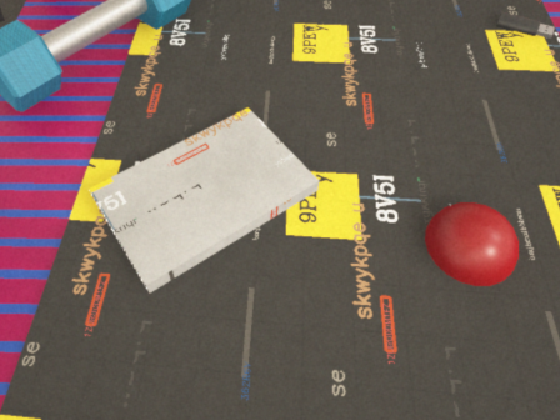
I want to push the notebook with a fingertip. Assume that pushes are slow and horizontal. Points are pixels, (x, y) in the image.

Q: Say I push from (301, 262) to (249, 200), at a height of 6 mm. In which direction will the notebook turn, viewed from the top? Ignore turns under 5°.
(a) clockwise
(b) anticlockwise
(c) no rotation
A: b
